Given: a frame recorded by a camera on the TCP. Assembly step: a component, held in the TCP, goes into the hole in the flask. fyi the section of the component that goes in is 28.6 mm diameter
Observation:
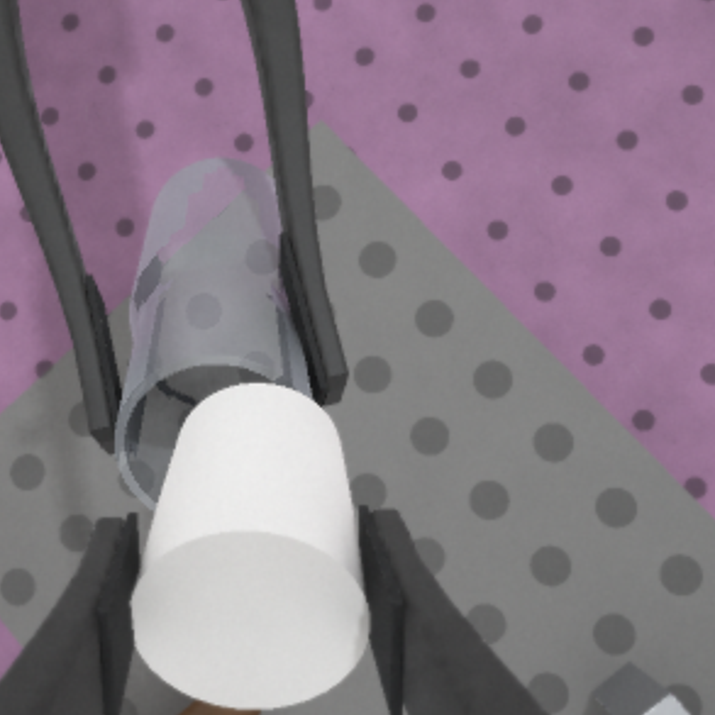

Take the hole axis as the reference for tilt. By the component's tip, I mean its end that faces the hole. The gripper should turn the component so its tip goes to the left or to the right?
So the tip goes to the left.
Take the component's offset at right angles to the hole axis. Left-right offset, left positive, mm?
-6.8 mm
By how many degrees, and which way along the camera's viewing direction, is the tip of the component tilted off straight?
3° toward the camera
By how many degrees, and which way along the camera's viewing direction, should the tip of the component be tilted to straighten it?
3° away from the camera
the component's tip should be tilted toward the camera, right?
no
